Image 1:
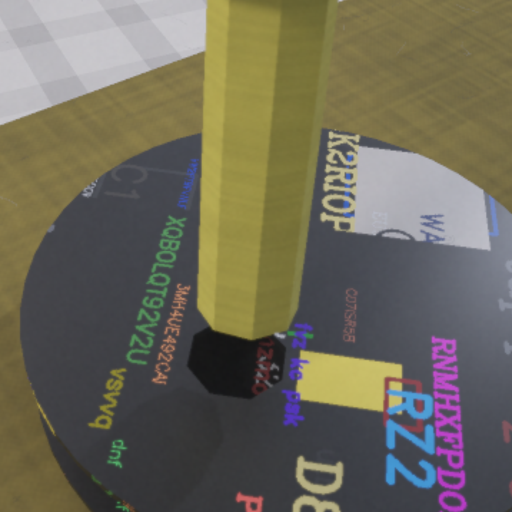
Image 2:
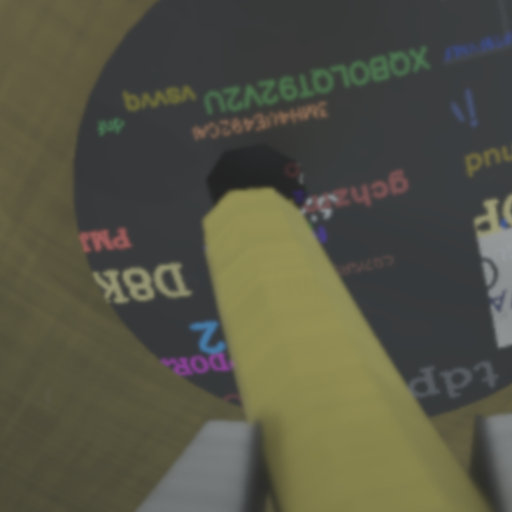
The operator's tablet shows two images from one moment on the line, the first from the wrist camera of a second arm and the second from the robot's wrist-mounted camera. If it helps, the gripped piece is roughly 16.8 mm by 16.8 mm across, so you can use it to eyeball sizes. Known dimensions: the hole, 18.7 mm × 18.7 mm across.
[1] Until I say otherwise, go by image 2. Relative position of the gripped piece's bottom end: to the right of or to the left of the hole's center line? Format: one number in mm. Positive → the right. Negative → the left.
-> 0.4

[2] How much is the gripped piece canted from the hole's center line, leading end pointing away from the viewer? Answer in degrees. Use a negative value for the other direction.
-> 6

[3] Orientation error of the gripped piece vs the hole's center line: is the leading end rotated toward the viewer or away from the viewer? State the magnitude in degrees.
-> away, 6°

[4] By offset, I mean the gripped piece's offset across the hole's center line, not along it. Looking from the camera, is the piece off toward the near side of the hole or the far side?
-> Far side

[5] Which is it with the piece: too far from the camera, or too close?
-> Too far from the camera, 1.2 mm.

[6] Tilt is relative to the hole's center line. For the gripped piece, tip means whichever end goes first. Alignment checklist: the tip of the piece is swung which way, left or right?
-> left

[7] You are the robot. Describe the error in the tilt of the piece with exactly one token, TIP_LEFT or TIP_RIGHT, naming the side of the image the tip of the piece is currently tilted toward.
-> TIP_LEFT
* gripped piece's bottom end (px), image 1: (247, 307)
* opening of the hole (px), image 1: (237, 356)
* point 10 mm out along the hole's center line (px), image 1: (239, 324)
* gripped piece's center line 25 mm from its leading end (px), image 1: (258, 182)
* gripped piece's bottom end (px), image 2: (253, 233)
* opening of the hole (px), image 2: (257, 190)
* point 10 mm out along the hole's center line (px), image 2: (253, 213)
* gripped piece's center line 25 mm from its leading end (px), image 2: (281, 304)
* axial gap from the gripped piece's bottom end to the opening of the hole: 15.2 mm
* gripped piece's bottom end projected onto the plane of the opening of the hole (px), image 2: (258, 195)
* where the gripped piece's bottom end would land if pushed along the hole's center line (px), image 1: (243, 357)
